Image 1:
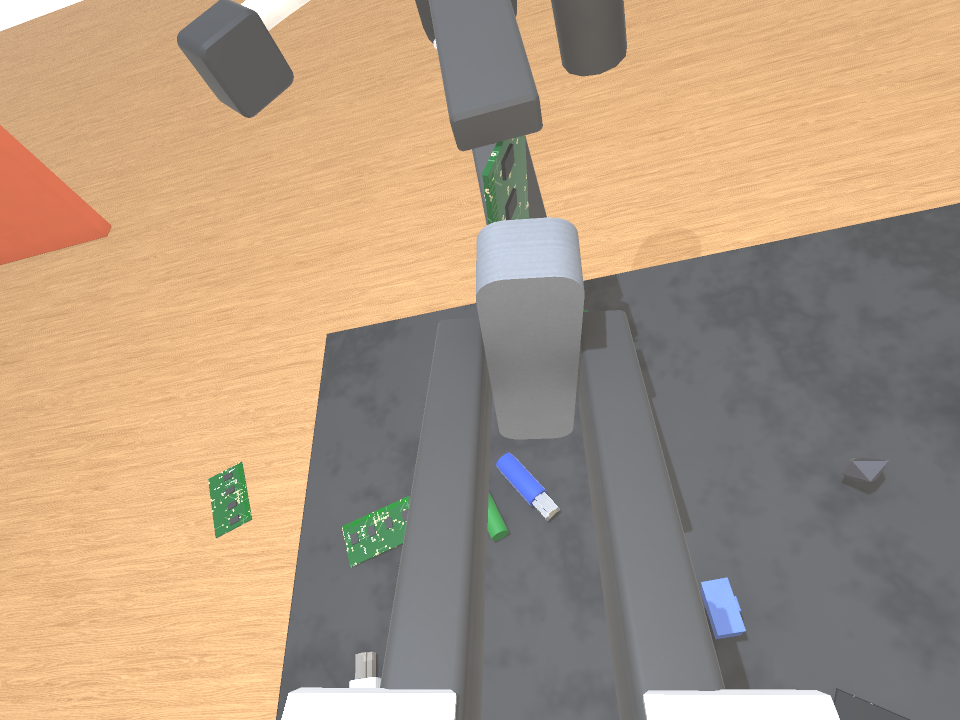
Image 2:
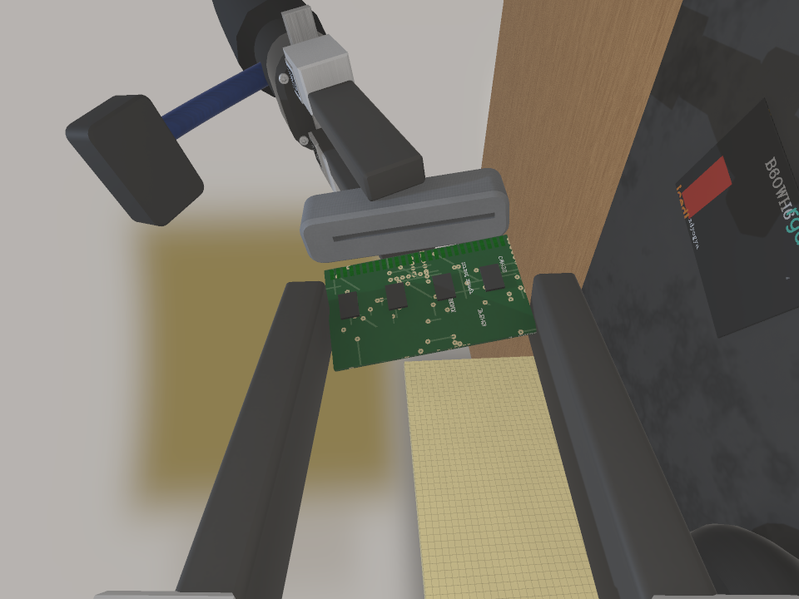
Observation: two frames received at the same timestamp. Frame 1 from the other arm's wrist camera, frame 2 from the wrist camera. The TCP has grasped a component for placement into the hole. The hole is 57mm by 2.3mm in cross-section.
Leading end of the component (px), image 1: (494, 260)
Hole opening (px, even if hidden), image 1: (526, 327)
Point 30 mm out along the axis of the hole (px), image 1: (522, 238)
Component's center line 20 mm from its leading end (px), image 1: (514, 212)
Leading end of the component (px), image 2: (415, 253)
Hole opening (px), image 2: (412, 227)
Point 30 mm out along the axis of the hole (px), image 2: (417, 287)
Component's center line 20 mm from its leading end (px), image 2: (427, 311)
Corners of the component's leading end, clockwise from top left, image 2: (326, 269), (504, 234), (503, 237), (327, 272)
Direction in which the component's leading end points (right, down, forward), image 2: [-0.16, -0.87, 0.47]
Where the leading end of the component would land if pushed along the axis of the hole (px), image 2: (411, 208)
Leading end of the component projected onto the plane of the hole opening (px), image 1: (495, 330)
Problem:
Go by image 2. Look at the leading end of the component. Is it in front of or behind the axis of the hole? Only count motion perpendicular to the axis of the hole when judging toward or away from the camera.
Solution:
In front
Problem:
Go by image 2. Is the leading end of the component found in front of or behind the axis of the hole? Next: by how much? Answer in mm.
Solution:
7.9 mm in front
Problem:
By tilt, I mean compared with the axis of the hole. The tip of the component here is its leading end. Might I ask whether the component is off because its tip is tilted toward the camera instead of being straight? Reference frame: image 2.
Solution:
Yes
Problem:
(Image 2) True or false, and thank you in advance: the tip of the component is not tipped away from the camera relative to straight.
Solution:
True
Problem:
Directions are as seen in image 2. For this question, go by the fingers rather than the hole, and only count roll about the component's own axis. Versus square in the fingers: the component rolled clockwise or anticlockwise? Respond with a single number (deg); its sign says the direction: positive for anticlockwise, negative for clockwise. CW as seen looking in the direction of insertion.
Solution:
3
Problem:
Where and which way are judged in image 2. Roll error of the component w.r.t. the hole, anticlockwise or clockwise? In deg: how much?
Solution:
1° clockwise
